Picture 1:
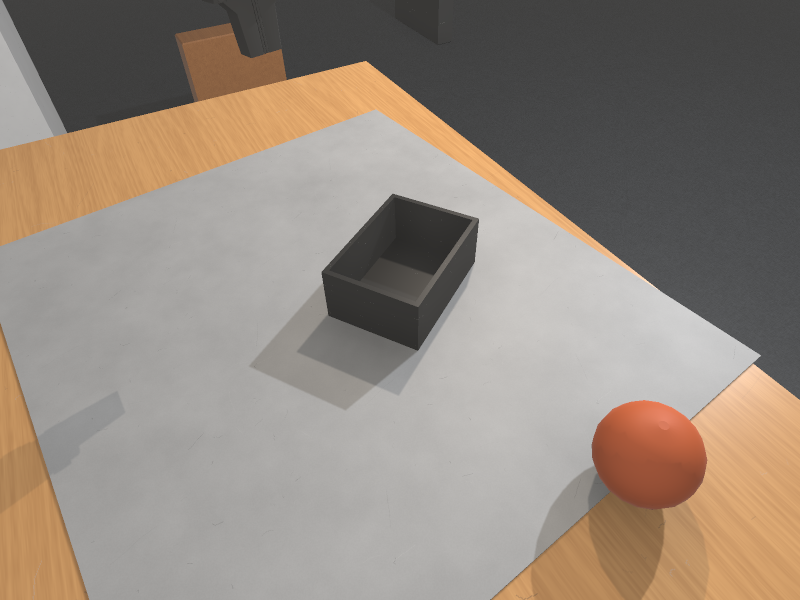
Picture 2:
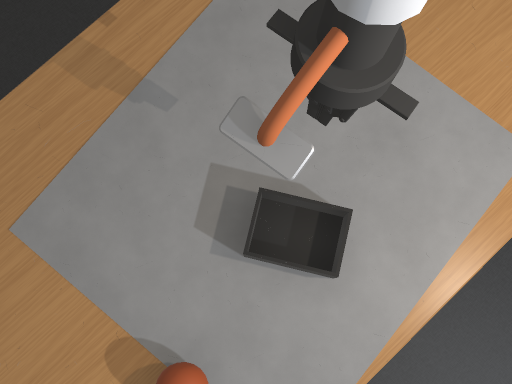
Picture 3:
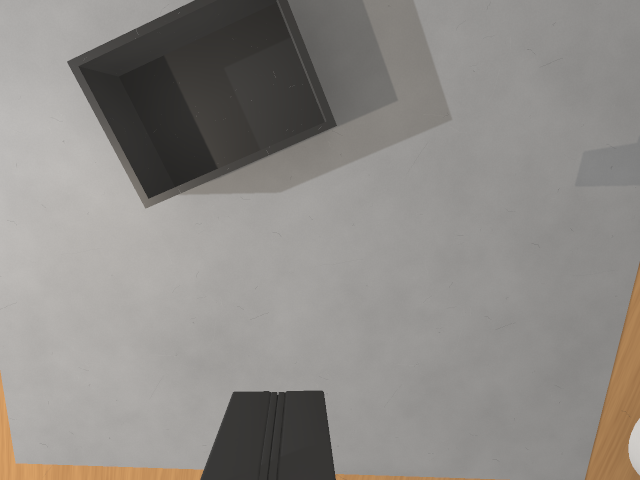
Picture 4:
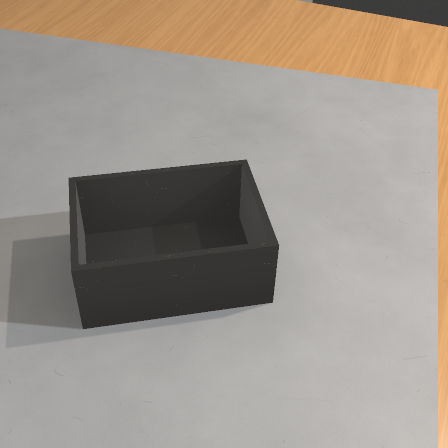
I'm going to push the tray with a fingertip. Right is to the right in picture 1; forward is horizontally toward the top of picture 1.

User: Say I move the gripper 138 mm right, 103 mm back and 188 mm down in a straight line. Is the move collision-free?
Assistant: No.
